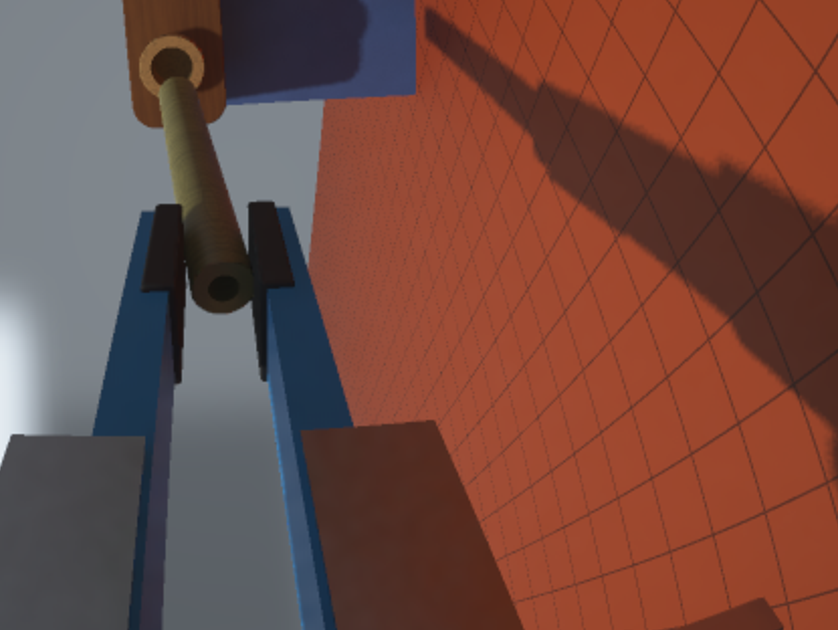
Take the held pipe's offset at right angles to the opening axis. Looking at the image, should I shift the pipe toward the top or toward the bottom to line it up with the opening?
Shift it toward the top of the image.
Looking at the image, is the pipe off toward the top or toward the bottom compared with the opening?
It's off toward the bottom of the image.
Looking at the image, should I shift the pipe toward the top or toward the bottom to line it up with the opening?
Shift it toward the top of the image.
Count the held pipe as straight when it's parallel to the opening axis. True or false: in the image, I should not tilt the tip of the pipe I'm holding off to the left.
True
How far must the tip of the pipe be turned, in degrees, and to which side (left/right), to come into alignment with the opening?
7 degrees, right
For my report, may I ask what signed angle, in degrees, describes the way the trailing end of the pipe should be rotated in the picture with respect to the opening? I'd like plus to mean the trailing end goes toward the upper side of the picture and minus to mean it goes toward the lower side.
+7°
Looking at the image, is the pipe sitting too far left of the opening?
No
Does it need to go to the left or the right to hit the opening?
left
